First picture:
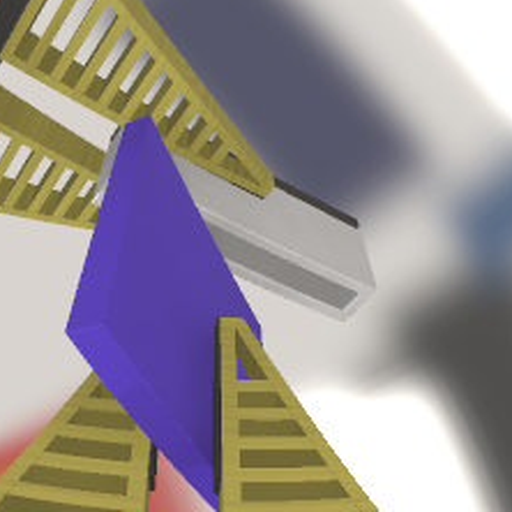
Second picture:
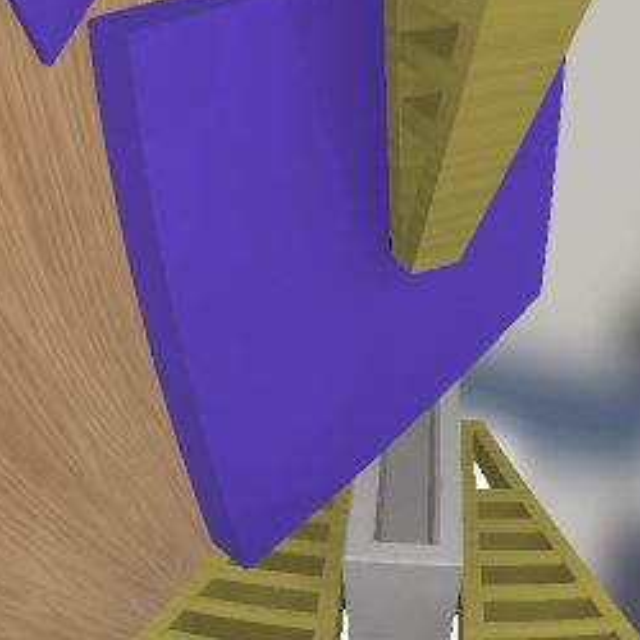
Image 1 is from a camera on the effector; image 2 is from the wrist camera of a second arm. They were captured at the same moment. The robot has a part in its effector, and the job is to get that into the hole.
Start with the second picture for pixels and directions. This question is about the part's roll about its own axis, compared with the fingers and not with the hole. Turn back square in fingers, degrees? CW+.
+25°

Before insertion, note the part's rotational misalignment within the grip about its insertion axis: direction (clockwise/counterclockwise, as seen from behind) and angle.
Counterclockwise, 25°

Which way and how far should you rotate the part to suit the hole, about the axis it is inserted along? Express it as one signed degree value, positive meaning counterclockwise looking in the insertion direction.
+35°

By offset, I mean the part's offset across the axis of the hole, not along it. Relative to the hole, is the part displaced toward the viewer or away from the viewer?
Toward the viewer

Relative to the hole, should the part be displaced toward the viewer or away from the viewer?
Away from the viewer

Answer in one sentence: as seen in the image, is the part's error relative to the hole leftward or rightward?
Its error is leftward.

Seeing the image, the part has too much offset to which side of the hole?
The left

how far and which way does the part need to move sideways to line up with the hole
1 mm right

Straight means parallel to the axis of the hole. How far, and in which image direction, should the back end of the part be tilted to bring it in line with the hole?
2° to the right
